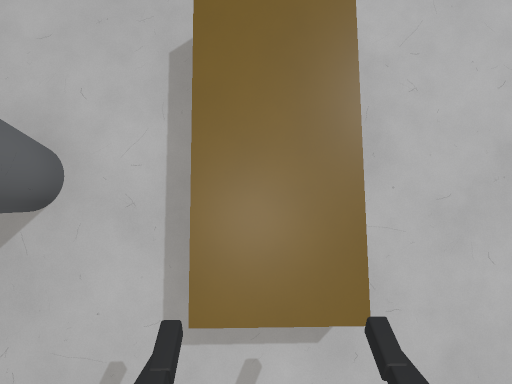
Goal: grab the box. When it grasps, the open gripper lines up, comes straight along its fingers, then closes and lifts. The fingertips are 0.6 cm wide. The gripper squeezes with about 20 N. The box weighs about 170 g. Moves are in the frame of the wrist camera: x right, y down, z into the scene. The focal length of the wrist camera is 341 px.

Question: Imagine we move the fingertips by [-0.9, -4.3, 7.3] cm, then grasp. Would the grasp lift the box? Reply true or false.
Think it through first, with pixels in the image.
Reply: Open fingertips: [194, 206] and [312, 205]
Their height above the table: 1.6 cm
Way in: a finger hits the box at [323, 240].
Answer: false

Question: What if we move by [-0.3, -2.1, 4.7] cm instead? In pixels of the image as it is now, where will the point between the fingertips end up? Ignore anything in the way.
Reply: [264, 250]

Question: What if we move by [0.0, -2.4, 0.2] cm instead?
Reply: [274, 263]

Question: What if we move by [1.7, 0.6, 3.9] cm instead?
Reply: [303, 307]

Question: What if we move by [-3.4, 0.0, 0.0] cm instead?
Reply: [187, 325]

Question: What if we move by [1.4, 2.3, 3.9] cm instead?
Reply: [298, 340]

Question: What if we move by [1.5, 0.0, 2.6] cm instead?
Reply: [303, 303]
